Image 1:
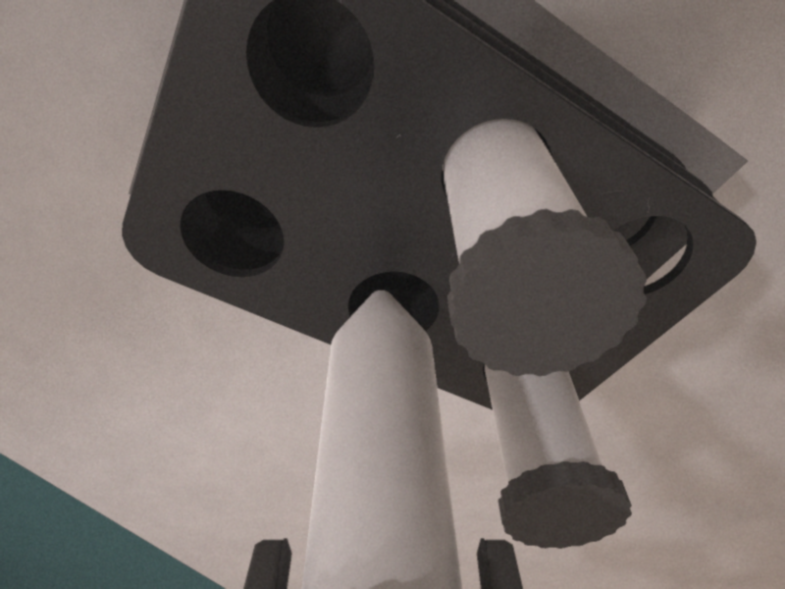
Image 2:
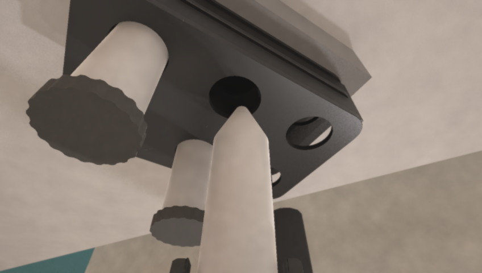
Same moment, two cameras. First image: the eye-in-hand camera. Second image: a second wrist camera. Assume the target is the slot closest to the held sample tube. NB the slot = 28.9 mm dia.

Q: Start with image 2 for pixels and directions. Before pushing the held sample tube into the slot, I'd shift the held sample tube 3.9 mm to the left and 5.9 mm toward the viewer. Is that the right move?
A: No. Tilt the held sample tube's back end 3° toward the viewer, pivoting on its tip. Then make that move, and slide it straight in.

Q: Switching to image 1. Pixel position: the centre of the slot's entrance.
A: (393, 308)

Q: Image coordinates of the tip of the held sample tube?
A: (381, 299)

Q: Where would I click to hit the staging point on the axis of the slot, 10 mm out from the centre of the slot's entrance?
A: (393, 329)

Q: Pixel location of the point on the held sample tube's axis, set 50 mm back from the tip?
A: (381, 430)

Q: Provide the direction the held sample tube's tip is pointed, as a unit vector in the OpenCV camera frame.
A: [-0.02, -0.58, 0.82]

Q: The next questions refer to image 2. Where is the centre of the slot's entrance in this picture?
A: (234, 99)

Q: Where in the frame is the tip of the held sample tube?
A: (241, 110)

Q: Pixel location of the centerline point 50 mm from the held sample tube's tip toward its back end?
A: (239, 190)

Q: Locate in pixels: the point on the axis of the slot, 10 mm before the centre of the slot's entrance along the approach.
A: (234, 110)

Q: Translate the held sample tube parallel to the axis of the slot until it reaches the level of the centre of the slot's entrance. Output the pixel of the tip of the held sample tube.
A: (241, 107)

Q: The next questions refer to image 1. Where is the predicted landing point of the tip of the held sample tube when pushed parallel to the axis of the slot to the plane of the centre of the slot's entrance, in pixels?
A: (381, 293)

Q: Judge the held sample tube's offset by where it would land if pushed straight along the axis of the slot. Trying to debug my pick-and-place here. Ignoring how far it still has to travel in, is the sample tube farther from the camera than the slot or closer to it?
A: Closer
